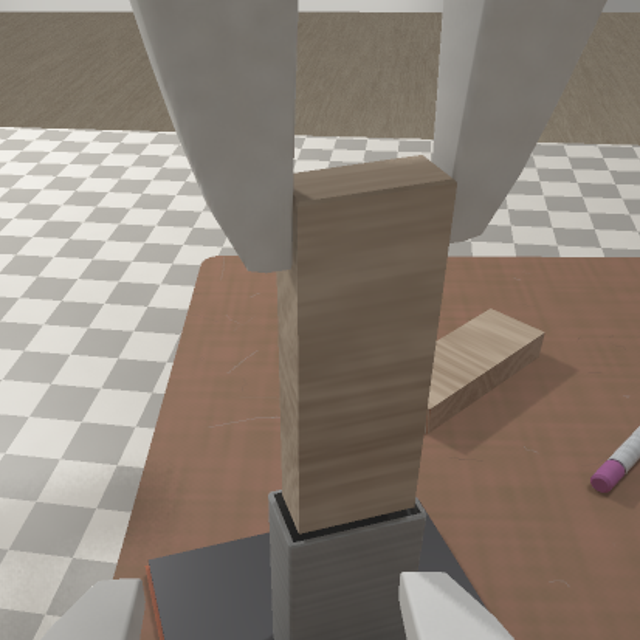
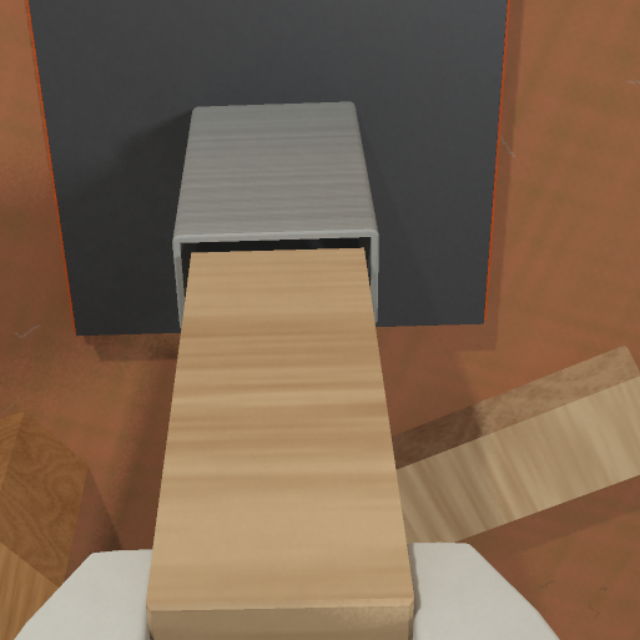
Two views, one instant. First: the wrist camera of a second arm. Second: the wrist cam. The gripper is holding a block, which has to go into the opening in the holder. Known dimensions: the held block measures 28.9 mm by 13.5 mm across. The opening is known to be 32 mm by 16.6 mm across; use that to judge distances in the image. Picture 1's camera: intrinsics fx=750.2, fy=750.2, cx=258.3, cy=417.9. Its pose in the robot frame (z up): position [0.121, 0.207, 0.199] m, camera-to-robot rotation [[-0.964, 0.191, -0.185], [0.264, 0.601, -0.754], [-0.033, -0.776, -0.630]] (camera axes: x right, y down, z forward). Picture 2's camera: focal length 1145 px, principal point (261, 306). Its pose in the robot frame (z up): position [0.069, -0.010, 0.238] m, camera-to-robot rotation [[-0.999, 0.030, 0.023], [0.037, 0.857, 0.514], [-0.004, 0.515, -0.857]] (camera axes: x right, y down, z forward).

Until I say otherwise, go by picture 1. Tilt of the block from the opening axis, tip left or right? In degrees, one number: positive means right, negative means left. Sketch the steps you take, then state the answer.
Tip at (347, 502)
50 mm back along its center line: (356, 326)
If it were straight, that would be at (357, 326)
The difference has a component of 1.2 px left
At about 5.02 px/mm, that's 1.2 / 5.02 = 0.2 mm
Its rear end leans asin(0.2 / 50) = 0° that way
=> 0
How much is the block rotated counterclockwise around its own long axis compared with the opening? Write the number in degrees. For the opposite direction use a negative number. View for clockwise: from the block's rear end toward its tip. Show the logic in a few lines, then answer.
Across its tip, its midline runs from (292, 514) to (400, 490)
Matched to the opening, that would run from (292, 514) to (400, 490)
So it's rolled about 0°
=> 0
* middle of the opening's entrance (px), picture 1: (346, 503)
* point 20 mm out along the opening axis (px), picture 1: (349, 440)
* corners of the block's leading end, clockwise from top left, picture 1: (285, 497), (390, 473), (410, 507), (300, 533)
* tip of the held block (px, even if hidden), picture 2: (278, 283)
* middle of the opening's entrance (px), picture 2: (276, 283)
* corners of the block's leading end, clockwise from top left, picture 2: (195, 254), (360, 249), (359, 312), (199, 316)
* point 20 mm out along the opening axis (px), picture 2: (277, 347)
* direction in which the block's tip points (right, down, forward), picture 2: [0.01, -0.51, 0.86]
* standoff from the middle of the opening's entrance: 0.2 mm
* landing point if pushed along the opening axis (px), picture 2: (278, 283)
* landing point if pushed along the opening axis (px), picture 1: (347, 503)
